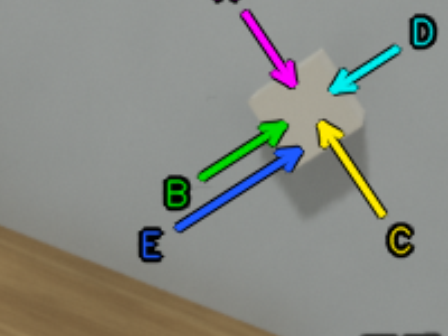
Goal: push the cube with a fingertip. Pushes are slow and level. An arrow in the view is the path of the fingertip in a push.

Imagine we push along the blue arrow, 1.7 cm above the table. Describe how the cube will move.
It slides, and turns counterclockwise by about 40° (seen from above).
